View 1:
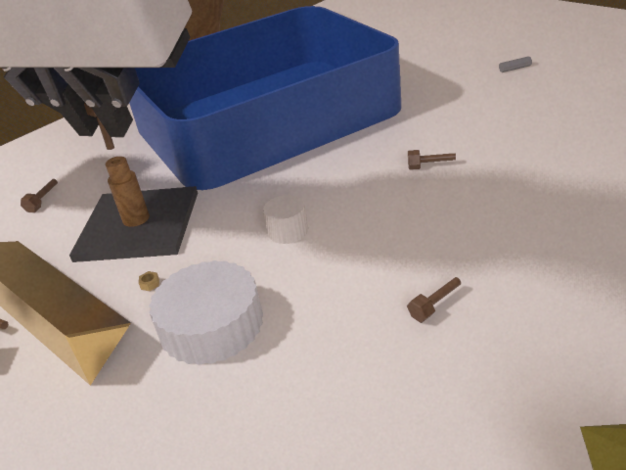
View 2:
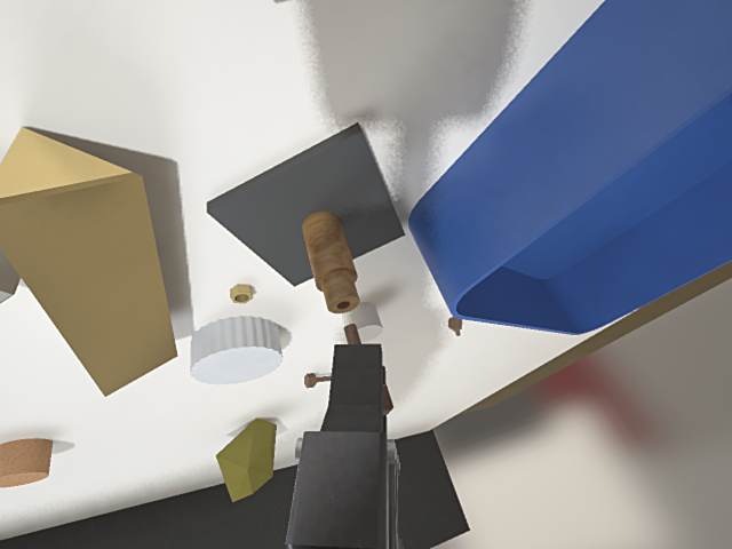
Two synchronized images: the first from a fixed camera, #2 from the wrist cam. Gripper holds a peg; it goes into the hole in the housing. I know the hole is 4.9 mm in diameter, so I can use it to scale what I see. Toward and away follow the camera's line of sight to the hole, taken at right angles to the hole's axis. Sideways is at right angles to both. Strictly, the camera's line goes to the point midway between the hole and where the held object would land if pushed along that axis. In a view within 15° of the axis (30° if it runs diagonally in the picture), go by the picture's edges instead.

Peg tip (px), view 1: (110, 147)
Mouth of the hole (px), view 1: (115, 161)
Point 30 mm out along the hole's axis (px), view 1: (98, 112)
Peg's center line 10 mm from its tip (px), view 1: (105, 131)
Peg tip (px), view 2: (349, 326)
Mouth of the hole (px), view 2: (344, 305)
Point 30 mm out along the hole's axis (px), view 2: (368, 388)
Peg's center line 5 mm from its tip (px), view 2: (353, 340)
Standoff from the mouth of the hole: 9 mm
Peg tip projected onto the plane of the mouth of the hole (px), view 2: (343, 305)
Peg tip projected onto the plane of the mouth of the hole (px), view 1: (115, 161)
